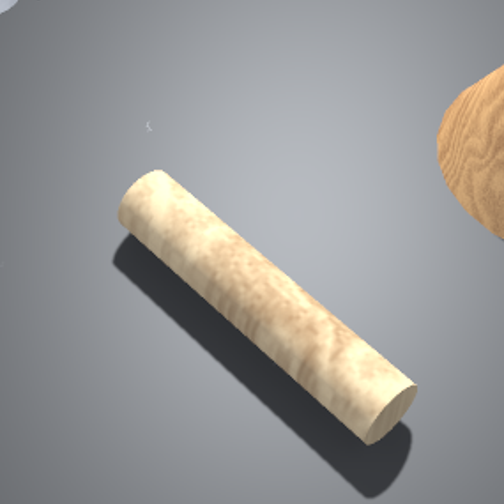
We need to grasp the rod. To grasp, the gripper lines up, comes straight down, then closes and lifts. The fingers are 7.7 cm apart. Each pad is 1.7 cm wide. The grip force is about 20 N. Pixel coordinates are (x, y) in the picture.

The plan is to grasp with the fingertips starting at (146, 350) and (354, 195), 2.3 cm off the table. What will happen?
The fingers miss it, and close on air.
